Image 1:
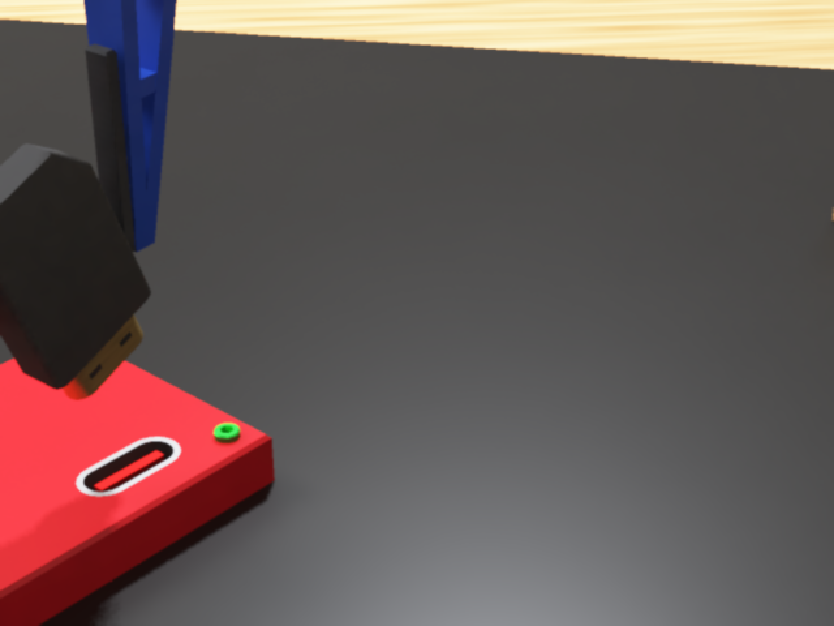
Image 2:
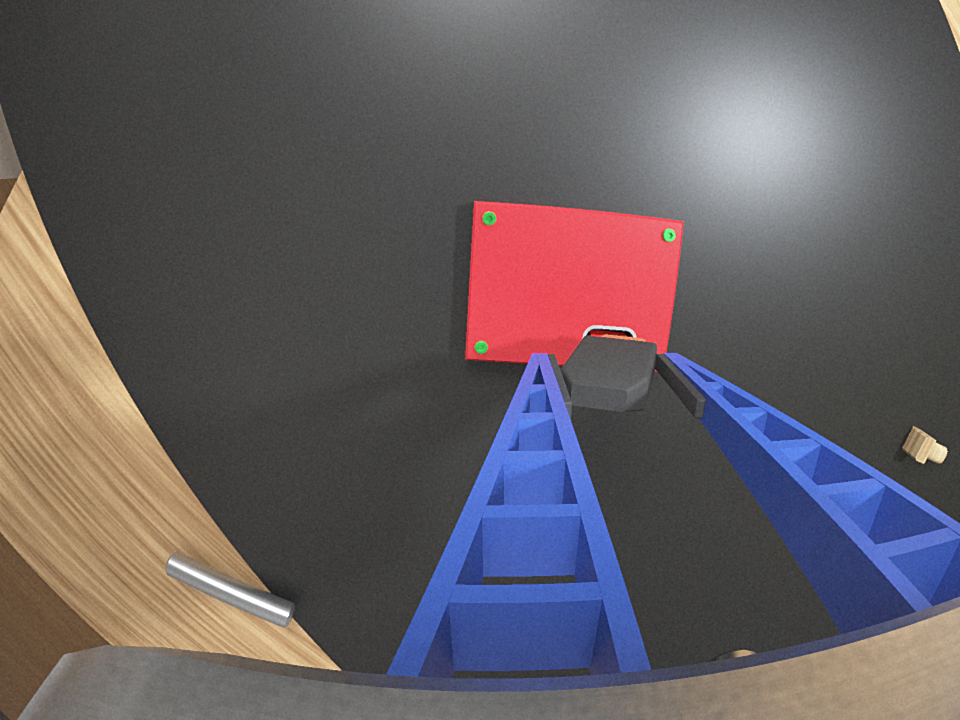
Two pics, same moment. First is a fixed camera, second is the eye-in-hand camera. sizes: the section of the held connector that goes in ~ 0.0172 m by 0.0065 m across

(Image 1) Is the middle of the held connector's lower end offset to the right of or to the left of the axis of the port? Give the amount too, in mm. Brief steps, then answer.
Tip at (104, 362), port at (129, 466)
Gap along the axis ≈ 19.6 mm
Pushed straight in, it lands at (116, 459)
Its miss has a component of 12.2 px to the left
Scale that way ≈ 5.91 px/mm
Offset = 12.2 / 5.91 = 2.1 mm
Answer: 2.1 mm left

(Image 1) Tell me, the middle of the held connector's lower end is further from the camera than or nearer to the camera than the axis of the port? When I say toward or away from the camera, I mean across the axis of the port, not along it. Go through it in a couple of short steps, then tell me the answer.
Image 1: tip at (104, 362), port at (129, 466)
Image 2: tip at (622, 345), port at (609, 338)
Let g be the gap along the axis, d the offset away from image 1's camera, and s the offset to the right in image 1
s ≈ -2.1 mm
In image 1 it looks 17.6 mm out along the axis: 0.83 g + 0.56 d = 17.6
In image 2 it looks 2.1 mm across the axis (right is positive): 0.99 d + 0.17 s = 2.1
Solving: g = 19.5 mm, d = 2.5 mm
Answer: Further

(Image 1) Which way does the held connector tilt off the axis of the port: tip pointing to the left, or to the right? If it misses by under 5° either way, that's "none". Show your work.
Tip at (104, 362)
30 mm back along its center line: (39, 240)
If it were straight, that would be at (84, 200)
The difference has a component of 49.0 px to the left
At about 6.53 px/mm, that's 49.0 / 6.53 = 7.5 mm
Its rear end leans asin(7.5 / 30) = 14° that way, so its tip points to the right
Answer: Right

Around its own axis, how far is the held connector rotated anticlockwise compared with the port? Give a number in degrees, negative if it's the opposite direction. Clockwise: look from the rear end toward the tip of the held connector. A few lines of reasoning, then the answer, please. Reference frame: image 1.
Across its tip, its midline runs from (70, 398) to (137, 327)
Matched to the port, that would run from (68, 397) to (139, 328)
So it's rolled about 4° anticlockwise
Answer: 4

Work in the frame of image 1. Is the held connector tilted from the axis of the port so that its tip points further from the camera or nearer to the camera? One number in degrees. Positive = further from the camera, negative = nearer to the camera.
16
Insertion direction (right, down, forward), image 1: [0.01, 0.87, 0.50]
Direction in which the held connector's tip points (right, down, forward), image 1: [0.20, 0.65, 0.74]
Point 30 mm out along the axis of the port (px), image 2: (630, 365)
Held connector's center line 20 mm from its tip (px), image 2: (613, 366)
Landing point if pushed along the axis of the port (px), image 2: (610, 330)
